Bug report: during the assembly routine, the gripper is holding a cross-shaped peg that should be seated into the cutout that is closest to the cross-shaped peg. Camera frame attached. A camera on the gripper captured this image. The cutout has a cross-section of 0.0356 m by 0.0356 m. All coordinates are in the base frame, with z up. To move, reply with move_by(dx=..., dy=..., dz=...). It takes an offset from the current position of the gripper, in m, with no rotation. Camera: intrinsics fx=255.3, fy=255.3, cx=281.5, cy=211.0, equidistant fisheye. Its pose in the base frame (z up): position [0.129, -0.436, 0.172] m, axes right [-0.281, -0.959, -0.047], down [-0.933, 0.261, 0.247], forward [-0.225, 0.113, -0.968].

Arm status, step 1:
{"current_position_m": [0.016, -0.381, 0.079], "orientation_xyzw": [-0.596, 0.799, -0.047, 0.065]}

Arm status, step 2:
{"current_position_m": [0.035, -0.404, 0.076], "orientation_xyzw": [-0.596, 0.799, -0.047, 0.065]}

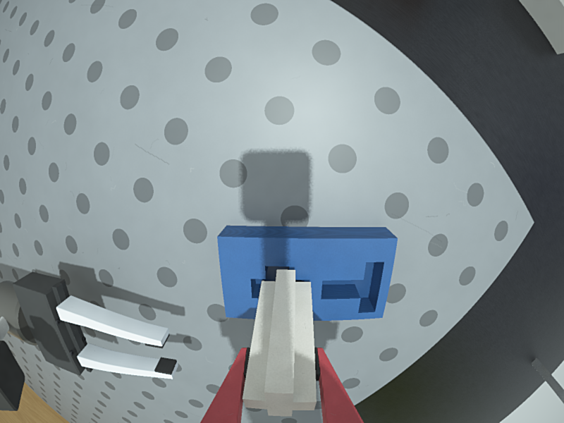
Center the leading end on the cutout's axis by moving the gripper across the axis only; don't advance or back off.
move_by(dx=-0.002, dy=0.007, dz=0.000)

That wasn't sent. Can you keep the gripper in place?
move_by(dx=0.000, dy=0.000, dz=0.000)

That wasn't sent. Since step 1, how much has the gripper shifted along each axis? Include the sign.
[0.019, -0.023, -0.003]
